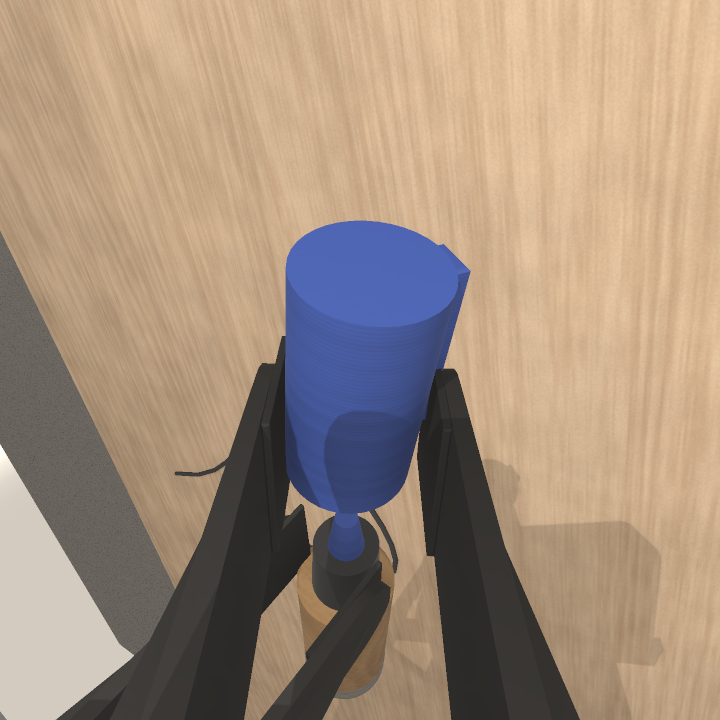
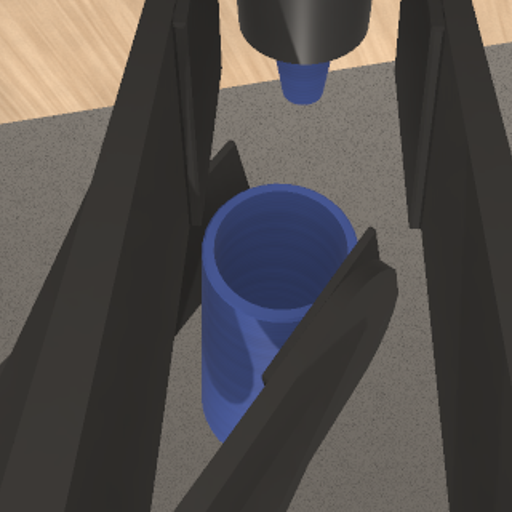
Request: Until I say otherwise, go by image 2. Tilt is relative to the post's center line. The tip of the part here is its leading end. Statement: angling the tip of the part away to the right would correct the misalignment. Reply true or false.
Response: false

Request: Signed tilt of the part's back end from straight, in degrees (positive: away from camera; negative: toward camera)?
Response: +3°

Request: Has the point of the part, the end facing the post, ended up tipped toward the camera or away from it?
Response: Toward the camera

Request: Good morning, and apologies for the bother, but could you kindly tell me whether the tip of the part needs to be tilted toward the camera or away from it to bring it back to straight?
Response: Away

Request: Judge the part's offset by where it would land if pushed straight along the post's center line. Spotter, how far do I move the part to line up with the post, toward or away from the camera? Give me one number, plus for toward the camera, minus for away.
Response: -2.9 mm

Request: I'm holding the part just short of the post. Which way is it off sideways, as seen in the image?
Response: Left.

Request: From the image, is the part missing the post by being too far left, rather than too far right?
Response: Yes

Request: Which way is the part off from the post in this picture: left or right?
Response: left
